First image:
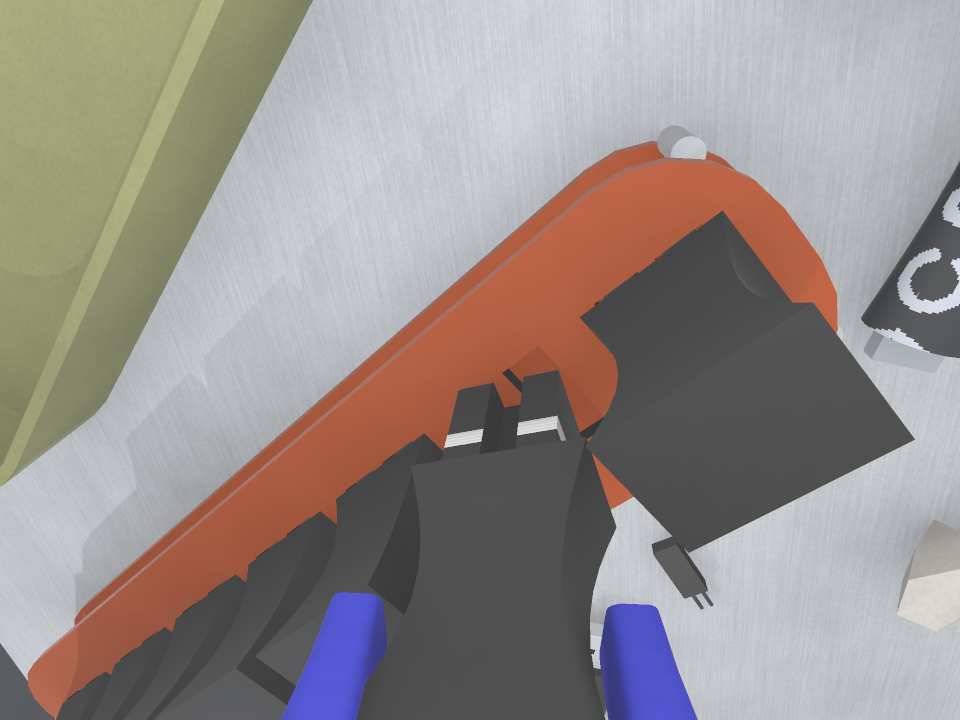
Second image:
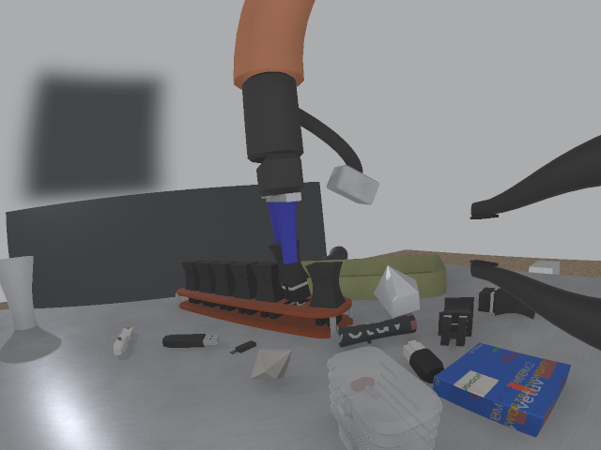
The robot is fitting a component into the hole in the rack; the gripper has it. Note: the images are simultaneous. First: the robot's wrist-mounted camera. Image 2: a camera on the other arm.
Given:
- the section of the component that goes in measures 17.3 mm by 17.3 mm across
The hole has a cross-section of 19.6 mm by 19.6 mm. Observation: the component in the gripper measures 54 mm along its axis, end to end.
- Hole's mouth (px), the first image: [532, 415]
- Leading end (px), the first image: [523, 415]
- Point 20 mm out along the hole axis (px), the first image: [525, 488]
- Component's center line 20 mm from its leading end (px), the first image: [513, 507]
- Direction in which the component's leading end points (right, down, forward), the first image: [0.13, -0.59, 0.80]
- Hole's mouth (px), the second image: [297, 301]
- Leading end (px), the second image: [298, 297]
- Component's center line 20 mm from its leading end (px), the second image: [292, 277]
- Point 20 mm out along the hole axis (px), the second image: [295, 280]
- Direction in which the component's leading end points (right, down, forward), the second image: [0.25, 0.97, 0.06]
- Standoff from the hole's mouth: 2.9 mm
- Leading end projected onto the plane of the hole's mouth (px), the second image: [298, 300]
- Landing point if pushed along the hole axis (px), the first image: [524, 407]
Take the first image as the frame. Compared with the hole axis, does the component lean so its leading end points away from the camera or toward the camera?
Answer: Toward
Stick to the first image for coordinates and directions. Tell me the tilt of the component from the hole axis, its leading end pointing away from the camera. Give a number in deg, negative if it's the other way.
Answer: -9
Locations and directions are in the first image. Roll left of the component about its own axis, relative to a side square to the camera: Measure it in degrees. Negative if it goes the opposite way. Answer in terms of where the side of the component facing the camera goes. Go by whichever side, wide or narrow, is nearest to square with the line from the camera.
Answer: 22
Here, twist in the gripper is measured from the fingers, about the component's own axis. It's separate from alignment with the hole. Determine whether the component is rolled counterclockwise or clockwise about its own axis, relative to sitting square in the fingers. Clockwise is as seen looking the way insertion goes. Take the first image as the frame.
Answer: Counterclockwise
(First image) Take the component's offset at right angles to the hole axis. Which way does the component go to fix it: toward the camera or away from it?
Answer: Away from the camera, 1.6 mm.
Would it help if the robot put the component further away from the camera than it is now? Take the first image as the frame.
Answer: Yes
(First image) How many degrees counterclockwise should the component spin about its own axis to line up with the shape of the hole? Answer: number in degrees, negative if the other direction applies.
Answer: 25
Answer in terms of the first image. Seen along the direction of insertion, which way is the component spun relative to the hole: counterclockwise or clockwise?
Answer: It's spun clockwise.
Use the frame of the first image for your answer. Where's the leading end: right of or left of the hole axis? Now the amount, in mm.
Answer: 1.6 mm left
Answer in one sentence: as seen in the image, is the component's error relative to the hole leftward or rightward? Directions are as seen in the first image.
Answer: Its error is leftward.
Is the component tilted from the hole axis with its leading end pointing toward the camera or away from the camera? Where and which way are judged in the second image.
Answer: Away
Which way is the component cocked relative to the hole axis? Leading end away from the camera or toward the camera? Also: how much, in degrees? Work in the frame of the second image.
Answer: 2 degrees away
